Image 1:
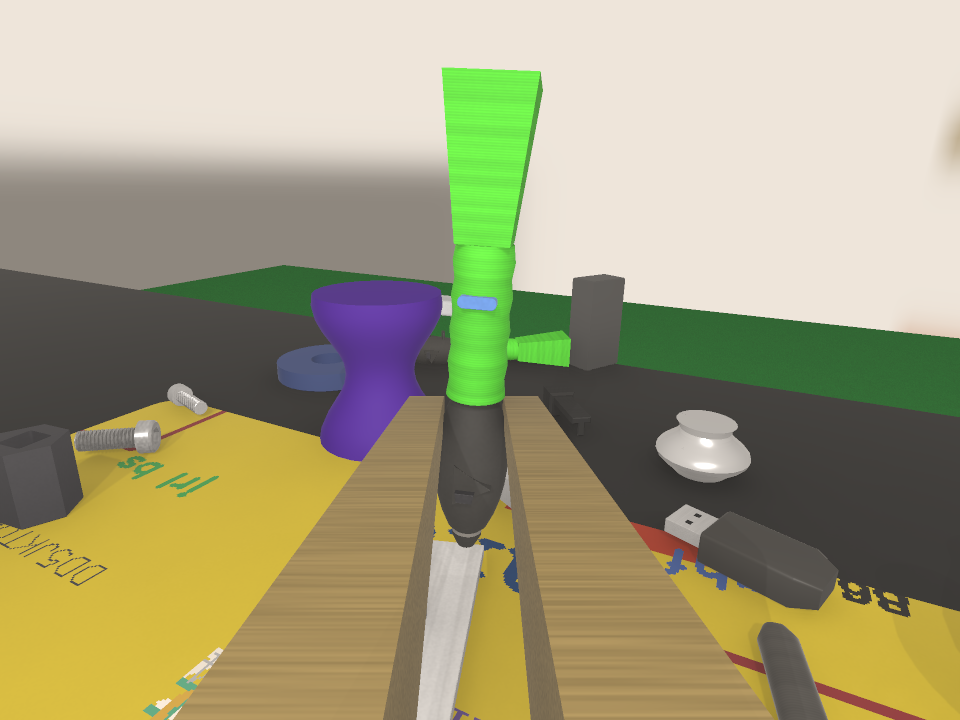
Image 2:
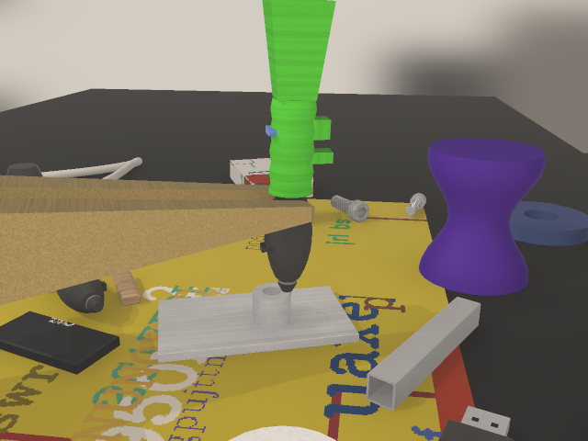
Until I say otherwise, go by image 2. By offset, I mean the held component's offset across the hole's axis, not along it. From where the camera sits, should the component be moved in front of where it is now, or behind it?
behind

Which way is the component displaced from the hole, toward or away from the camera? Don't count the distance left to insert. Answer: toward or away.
toward

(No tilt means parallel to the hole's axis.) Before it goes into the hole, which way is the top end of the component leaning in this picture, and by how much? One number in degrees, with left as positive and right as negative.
-2°

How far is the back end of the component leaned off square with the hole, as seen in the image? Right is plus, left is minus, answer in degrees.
2°

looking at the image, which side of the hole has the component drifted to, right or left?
right

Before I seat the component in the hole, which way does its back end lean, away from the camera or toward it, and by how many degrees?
Toward the camera, by 2 degrees.
